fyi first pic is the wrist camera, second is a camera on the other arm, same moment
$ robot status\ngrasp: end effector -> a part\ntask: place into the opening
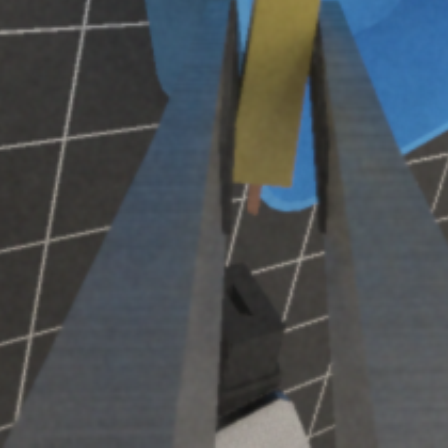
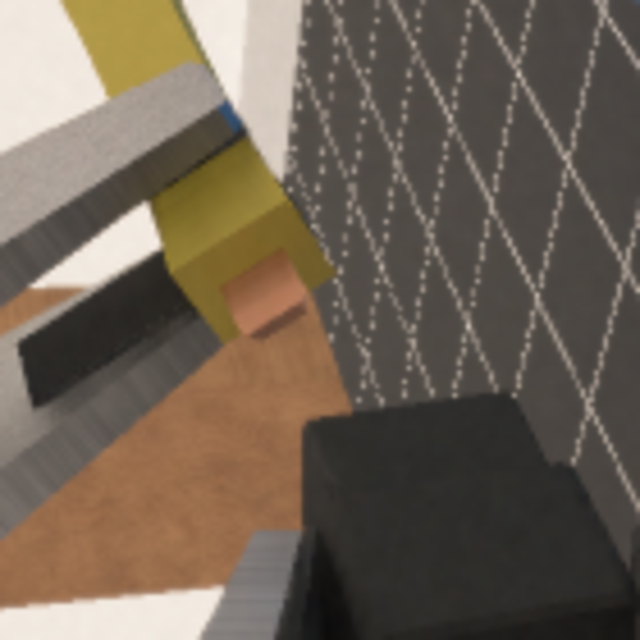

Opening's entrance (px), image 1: (237, 300)
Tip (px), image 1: (251, 201)
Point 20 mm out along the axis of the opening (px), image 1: (259, 206)
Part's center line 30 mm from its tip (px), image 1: (279, 36)
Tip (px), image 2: (279, 322)
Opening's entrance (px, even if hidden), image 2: (406, 459)
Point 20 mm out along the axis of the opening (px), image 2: (341, 306)
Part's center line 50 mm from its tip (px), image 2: (161, 82)
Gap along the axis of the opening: 25.0 mm
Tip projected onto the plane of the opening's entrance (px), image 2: (352, 513)
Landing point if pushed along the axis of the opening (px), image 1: (224, 325)

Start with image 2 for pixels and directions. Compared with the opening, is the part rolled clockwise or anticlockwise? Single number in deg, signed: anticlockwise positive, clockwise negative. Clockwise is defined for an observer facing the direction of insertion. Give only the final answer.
-29

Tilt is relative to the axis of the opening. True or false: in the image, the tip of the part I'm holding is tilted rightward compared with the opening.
True

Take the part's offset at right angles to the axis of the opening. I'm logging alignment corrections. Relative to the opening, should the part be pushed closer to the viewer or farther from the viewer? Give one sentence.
It should be pushed closer to the viewer.

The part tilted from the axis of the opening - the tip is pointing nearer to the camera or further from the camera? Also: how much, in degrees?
Nearer, 4°

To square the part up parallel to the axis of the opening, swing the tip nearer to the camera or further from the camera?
Further

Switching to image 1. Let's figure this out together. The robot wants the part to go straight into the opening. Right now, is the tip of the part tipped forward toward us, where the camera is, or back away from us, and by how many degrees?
Back away from us, 4 degrees.

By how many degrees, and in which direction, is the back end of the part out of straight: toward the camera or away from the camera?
4°, toward the camera
